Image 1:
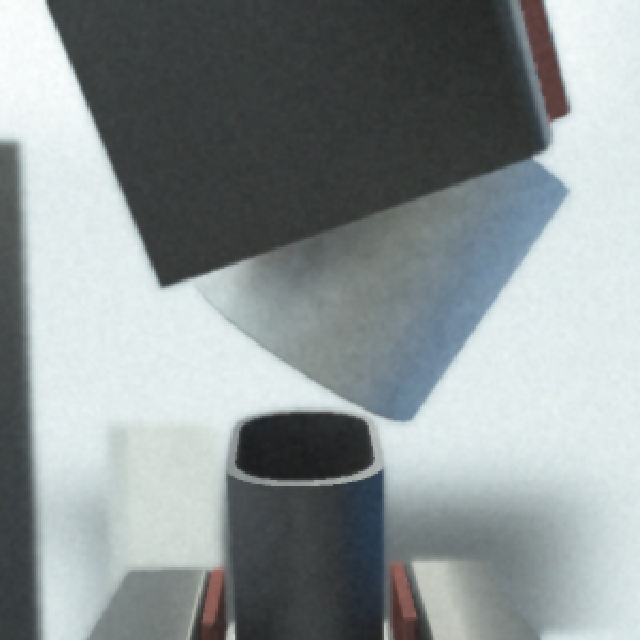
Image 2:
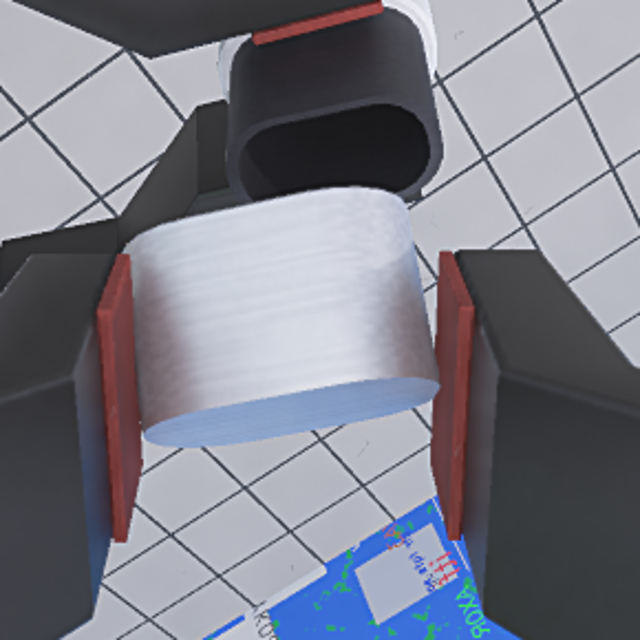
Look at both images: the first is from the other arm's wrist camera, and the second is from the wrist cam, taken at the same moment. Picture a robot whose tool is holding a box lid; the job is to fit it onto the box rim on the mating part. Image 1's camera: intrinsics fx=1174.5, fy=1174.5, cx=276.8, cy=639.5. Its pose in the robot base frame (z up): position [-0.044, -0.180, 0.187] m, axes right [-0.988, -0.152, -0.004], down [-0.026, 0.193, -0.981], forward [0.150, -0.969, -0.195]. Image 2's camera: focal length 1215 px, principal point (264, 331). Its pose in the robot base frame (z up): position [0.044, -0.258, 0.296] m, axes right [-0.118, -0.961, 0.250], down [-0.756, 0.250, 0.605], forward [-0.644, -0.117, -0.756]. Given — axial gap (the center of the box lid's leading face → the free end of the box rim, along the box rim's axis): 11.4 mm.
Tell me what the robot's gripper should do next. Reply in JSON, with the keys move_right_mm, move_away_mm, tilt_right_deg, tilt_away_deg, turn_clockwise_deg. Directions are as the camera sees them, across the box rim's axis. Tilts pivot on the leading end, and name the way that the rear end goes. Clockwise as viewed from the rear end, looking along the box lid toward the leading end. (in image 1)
{"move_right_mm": 0.0, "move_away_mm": 7.9, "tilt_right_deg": -34, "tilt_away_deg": -1, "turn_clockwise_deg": 0}

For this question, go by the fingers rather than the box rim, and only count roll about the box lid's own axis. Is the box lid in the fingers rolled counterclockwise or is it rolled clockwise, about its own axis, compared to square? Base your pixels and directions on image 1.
Counterclockwise
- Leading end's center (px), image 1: (301, 333)
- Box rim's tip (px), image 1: (304, 443)
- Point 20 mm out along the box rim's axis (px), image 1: (298, 208)
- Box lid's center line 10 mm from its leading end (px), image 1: (372, 221)
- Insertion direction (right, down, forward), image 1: [0.03, 0.90, 0.44]
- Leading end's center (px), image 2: (264, 235)
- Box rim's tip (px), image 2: (333, 160)
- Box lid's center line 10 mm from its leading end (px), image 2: (278, 326)
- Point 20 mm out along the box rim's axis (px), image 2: (341, 272)
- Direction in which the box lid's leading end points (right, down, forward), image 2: [-0.14, -0.95, 0.27]
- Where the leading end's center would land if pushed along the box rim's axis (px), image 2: (265, 175)
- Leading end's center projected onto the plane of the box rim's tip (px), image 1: (305, 470)
